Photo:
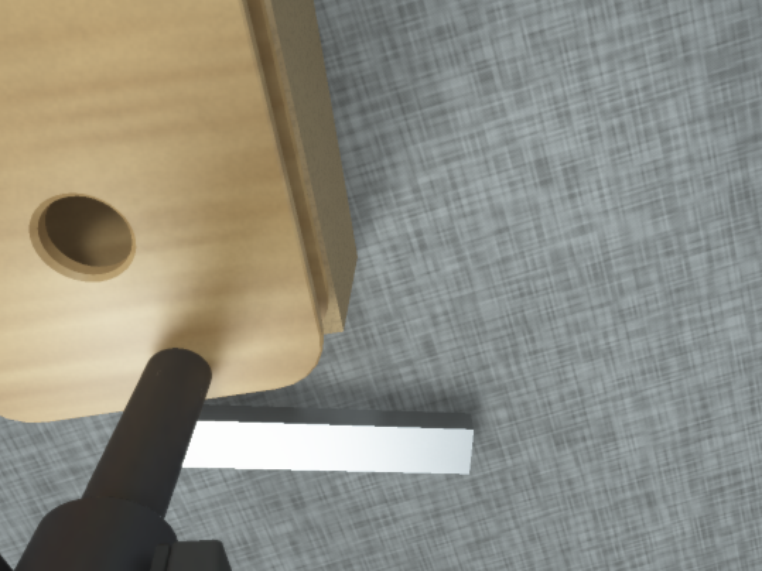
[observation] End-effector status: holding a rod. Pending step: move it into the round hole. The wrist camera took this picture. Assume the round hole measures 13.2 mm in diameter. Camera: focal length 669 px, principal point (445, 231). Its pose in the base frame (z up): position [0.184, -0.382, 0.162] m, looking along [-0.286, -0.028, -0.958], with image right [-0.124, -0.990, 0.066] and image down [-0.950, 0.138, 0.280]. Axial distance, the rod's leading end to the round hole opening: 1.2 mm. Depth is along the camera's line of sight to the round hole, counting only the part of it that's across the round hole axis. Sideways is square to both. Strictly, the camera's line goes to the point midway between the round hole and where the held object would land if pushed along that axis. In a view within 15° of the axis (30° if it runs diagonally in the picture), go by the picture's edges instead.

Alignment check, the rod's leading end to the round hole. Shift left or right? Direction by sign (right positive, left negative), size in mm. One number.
-22
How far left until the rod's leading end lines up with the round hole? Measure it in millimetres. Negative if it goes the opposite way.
22
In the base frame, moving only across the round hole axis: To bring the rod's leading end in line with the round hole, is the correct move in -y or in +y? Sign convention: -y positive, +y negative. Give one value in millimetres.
-7
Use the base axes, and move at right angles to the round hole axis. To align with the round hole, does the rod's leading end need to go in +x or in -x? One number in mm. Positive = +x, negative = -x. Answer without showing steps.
25
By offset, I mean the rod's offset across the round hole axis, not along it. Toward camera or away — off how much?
15 mm away from the camera.
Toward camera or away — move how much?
15 mm toward the camera.
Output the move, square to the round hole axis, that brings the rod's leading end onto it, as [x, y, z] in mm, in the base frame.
[25.3, 6.9, 4.8]
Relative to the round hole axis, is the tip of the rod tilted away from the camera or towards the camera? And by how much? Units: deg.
0°
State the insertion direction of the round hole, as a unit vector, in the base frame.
[0.19, 0.00, -0.98]
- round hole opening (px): (83, 239)
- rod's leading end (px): (179, 373)
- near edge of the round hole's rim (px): (101, 205)
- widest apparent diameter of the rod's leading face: 67 px
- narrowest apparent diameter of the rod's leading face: 50 px
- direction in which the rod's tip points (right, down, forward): [-0.09, -0.45, 0.89]
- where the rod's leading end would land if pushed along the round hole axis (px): (180, 369)
